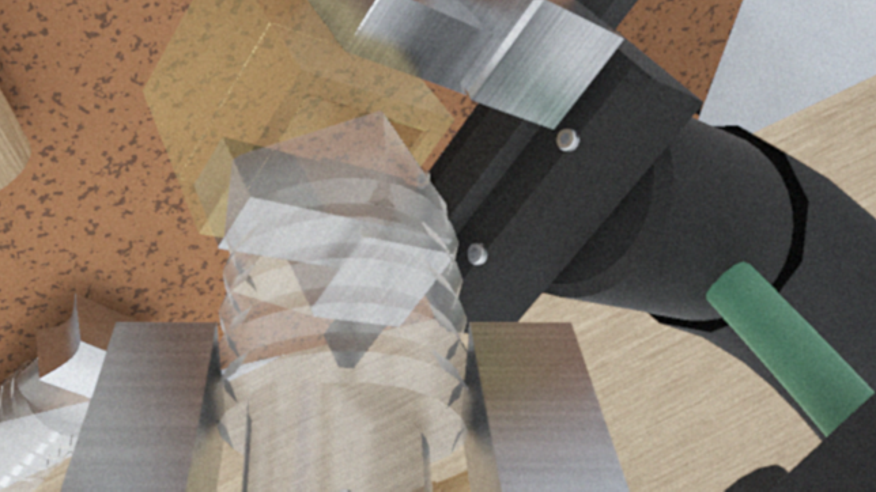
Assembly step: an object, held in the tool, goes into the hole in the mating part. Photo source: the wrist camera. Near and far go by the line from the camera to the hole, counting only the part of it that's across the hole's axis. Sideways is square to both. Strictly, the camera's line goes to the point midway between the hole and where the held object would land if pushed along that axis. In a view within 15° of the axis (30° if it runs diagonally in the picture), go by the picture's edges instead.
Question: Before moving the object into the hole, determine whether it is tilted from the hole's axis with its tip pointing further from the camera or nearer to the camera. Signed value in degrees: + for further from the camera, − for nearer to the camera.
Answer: -0.5
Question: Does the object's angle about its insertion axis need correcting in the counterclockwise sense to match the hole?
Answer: Yes.
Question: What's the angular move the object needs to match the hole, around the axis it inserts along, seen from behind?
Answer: 28.1 degrees counterclockwise
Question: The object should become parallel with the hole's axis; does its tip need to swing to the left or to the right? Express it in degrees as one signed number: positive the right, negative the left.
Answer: -24.8
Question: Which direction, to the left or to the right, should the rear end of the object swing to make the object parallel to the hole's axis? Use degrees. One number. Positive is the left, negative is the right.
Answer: -24.8
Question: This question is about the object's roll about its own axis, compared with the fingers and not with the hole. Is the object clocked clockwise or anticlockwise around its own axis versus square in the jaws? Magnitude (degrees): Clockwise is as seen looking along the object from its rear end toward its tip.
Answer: Anticlockwise, 25.7 degrees
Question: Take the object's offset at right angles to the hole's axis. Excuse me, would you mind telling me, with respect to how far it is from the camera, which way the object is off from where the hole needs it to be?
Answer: Too near the camera
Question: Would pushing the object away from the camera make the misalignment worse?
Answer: No
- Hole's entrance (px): [330, 174]
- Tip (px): [342, 176]
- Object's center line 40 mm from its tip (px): [343, 426]
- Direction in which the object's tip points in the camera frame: [0.01, -0.74, 0.67]
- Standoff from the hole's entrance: 7.5 mm
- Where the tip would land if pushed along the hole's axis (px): [324, 148]
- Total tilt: 24.8 degrees
